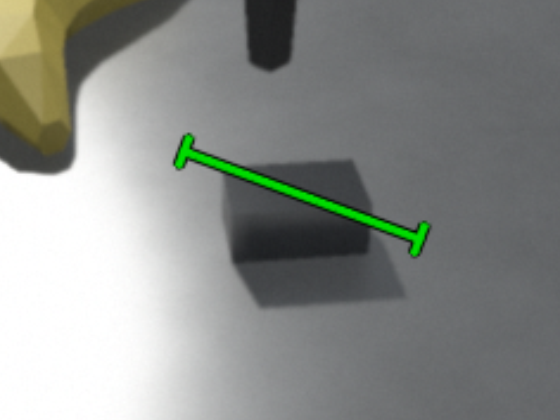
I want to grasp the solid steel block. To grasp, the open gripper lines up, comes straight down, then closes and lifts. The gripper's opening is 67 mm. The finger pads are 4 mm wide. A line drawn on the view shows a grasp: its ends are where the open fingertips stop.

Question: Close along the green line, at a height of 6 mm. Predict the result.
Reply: It slips out as the fingers close.
